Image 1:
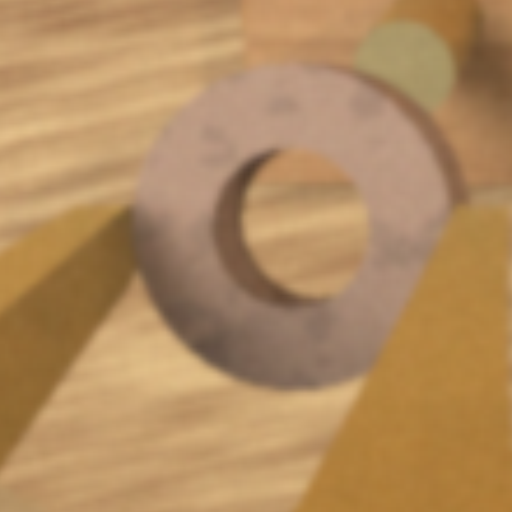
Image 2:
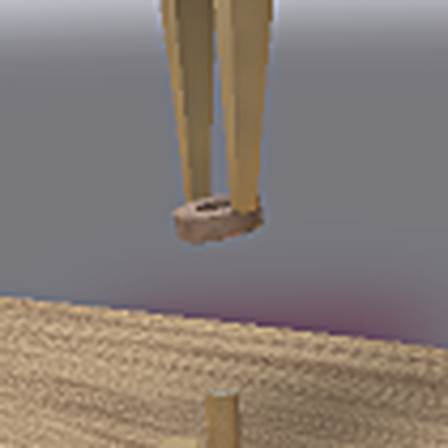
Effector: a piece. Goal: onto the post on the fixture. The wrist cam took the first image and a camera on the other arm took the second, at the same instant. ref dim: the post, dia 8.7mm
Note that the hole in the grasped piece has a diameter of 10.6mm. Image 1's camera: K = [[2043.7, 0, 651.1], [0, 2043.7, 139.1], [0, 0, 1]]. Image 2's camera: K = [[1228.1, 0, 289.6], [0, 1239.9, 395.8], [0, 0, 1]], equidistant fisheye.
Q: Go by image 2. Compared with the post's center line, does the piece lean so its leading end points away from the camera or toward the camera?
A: Away

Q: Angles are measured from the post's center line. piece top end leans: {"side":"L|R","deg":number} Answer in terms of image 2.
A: {"side":"L","deg":8}

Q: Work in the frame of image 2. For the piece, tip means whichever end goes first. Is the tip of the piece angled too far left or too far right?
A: Too far right

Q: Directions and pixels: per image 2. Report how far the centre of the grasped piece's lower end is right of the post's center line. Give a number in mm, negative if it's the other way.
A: 1

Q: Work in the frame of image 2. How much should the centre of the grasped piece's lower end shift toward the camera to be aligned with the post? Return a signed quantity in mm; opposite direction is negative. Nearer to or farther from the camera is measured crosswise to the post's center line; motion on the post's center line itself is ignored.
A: 0

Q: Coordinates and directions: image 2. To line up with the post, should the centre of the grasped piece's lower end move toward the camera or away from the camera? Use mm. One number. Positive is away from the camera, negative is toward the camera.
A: 0
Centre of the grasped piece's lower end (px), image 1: (317, 220)
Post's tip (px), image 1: (404, 70)
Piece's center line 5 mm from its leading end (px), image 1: (295, 226)
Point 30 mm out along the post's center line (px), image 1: (344, 163)
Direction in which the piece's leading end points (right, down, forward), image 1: [0.12, -0.05, 0.99]
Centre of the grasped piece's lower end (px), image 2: (220, 229)
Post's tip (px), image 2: (221, 392)
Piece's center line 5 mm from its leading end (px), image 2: (217, 210)
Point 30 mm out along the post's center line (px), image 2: (218, 271)
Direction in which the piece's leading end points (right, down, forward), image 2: [0.16, 0.92, 0.37]
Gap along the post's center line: 40 mm
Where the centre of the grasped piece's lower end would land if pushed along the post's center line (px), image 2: (225, 391)
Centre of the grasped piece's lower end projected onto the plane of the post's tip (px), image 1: (403, 82)
